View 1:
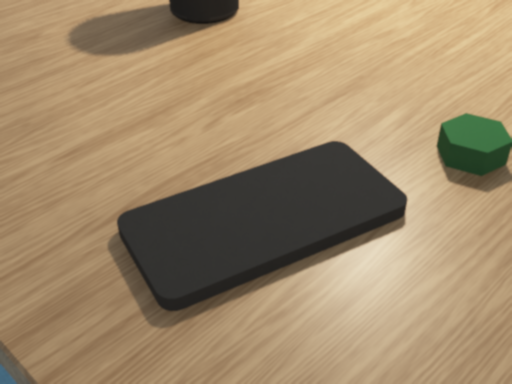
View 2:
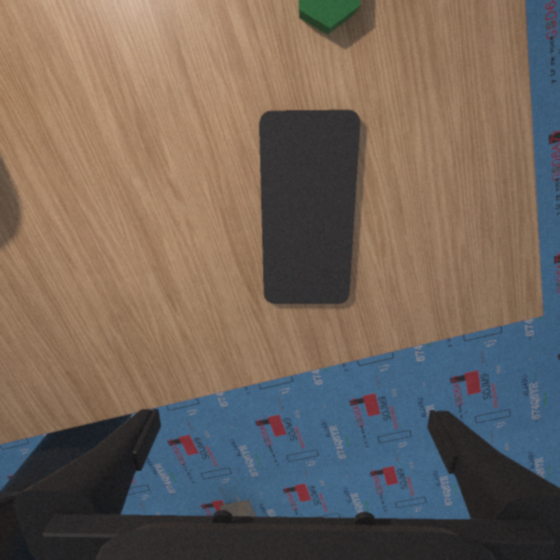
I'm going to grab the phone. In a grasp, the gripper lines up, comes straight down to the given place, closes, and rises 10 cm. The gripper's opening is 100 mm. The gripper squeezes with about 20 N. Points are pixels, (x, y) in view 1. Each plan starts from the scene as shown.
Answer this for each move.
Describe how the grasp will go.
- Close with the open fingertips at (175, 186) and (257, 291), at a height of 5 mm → It's held firmly, and lifts cleanly.
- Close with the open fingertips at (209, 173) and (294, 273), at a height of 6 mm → It's held firmly, and lifts cleanly.
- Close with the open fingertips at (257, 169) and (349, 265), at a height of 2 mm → It's held firmly, and lifts cleanly.
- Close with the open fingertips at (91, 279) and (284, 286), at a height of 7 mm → It slips out as the fingers close.
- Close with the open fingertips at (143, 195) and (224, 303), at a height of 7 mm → It's held firmly, and lifts cleanly.
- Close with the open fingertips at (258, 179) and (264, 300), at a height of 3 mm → A finger hits the phone on the way in.
